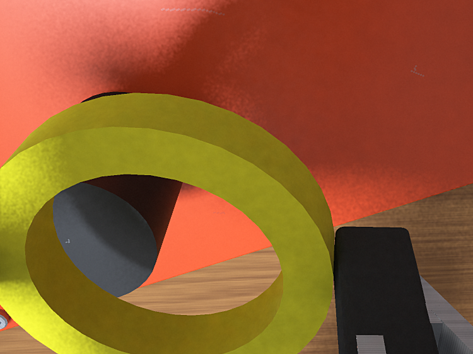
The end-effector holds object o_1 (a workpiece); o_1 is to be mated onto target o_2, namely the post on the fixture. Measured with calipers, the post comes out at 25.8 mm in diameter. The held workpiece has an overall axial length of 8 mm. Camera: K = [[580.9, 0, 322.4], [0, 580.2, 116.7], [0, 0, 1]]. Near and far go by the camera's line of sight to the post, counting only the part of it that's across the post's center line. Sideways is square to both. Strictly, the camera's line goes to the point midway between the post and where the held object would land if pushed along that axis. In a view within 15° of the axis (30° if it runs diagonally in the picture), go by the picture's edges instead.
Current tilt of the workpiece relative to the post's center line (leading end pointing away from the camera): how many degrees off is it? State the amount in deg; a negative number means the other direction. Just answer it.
-2

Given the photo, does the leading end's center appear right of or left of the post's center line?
Right

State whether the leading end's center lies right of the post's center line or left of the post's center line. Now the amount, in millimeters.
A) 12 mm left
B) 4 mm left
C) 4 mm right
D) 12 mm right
D

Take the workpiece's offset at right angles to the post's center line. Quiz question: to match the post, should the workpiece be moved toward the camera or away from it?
Away from it

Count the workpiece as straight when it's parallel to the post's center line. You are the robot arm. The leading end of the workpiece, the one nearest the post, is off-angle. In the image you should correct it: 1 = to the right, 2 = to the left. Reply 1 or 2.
2

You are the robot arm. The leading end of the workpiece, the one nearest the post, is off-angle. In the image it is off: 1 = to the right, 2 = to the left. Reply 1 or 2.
1
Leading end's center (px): (171, 234)
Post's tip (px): (76, 244)
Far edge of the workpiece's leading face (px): (125, 330)
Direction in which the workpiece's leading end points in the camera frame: [0.04, -0.51, 0.86]
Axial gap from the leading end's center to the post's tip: 12 mm
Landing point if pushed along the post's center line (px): (188, 182)
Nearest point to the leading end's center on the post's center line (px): (47, 300)
